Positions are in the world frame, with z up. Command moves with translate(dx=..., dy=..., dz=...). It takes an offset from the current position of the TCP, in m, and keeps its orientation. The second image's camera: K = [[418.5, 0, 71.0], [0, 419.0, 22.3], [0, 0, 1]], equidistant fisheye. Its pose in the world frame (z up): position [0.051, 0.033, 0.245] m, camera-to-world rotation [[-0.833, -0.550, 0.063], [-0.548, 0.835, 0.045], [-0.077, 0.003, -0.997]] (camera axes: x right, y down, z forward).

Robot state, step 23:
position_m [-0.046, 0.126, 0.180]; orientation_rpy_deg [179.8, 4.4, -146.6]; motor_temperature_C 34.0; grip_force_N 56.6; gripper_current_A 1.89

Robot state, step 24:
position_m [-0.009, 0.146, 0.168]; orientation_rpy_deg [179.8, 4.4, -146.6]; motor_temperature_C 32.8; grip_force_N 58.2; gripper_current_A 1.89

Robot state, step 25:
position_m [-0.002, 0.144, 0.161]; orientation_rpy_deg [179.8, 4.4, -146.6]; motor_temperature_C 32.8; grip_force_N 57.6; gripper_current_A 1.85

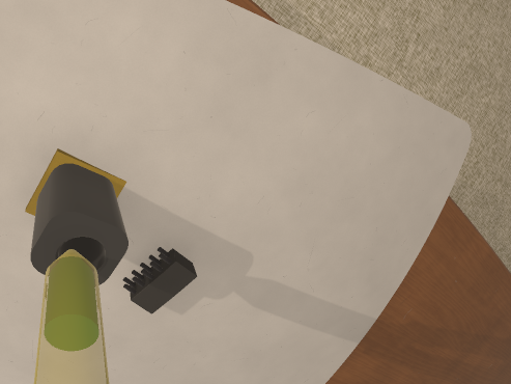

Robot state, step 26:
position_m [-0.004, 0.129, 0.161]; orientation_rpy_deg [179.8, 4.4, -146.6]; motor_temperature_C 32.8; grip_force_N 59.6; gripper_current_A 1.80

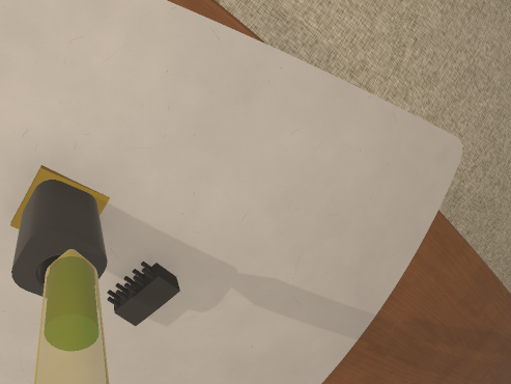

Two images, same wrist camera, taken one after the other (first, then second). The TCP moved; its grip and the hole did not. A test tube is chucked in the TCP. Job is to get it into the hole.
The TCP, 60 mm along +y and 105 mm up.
translate(dx=0.000, dy=0.060, dz=0.105)
